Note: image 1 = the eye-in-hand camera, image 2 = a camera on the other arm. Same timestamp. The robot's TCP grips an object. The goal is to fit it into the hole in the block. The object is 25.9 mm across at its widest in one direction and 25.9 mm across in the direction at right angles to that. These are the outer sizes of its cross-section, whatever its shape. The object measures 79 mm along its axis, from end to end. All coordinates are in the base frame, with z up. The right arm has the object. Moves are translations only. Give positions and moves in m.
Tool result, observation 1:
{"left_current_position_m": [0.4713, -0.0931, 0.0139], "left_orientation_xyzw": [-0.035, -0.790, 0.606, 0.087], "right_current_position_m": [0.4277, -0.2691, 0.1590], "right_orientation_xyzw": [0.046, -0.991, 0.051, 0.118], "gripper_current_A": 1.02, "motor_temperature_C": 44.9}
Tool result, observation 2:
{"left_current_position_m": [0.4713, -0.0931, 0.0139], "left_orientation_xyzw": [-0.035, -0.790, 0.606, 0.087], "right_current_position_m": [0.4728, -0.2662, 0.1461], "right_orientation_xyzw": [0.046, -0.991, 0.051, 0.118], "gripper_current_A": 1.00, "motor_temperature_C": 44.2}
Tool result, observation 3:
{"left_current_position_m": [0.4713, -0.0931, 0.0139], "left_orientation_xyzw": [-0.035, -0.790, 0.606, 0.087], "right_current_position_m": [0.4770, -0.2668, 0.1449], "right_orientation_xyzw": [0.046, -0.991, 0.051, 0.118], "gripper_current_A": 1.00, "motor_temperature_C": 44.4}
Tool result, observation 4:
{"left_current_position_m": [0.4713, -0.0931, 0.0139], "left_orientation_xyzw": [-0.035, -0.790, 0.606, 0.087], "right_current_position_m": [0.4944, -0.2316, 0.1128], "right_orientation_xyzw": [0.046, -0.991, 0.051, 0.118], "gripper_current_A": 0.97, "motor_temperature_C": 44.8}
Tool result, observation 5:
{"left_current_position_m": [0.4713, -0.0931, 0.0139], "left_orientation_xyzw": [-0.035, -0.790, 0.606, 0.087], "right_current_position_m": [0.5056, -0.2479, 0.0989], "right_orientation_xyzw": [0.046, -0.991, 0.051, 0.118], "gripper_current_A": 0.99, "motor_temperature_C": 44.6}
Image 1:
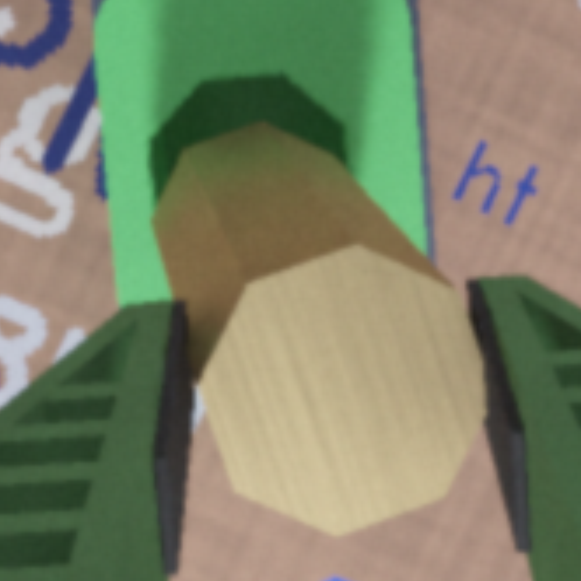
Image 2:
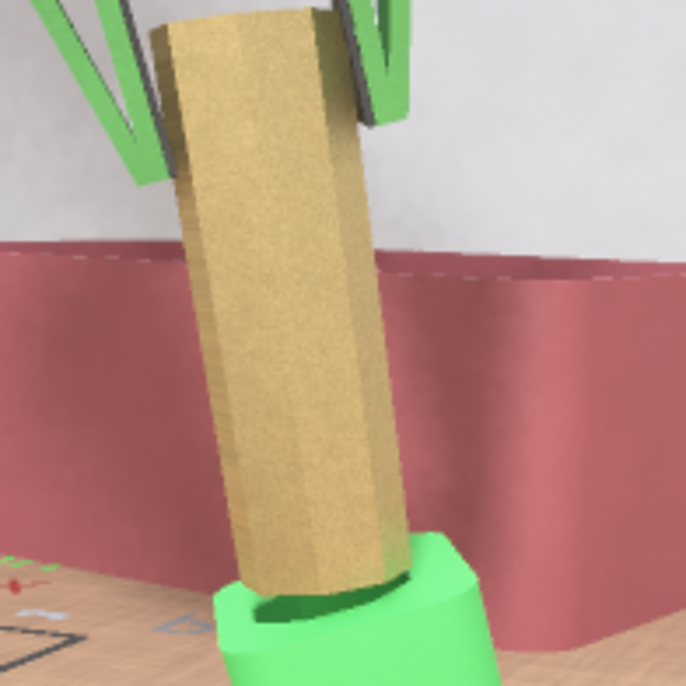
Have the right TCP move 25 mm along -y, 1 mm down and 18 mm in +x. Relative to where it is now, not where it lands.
[0.0180, -0.0250, -0.0010]
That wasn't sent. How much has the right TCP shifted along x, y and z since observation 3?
[0.0286, 0.0189, -0.0460]
